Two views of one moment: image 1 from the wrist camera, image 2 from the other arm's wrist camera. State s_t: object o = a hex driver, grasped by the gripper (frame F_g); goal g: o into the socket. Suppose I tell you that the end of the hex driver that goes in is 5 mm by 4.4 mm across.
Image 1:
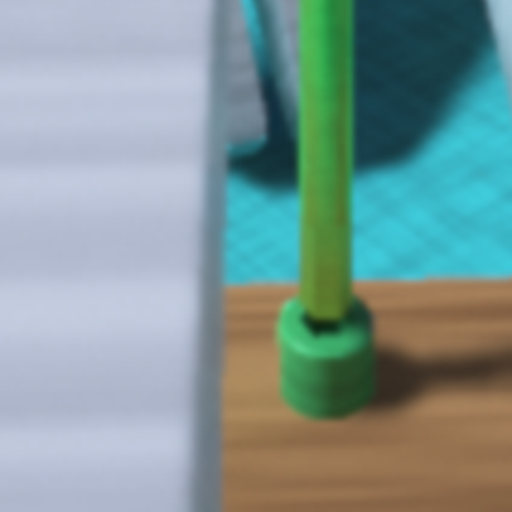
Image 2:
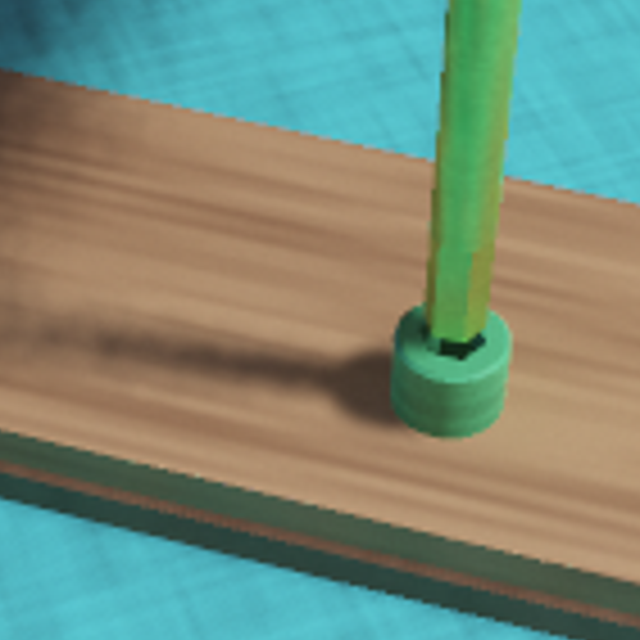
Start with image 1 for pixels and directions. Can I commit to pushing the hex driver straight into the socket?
Yes. It's lined up and straight, so push it straight in.
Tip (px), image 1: (326, 305)
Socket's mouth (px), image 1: (326, 318)
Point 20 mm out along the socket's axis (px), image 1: (326, 128)
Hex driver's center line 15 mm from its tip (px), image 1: (326, 162)
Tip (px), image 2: (454, 322)
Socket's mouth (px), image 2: (452, 336)
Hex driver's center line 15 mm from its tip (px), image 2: (467, 178)
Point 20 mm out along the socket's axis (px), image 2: (470, 142)
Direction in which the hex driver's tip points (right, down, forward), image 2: [-0.02, 0.63, 0.78]
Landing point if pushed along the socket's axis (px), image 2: (453, 335)
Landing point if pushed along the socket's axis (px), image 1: (326, 319)
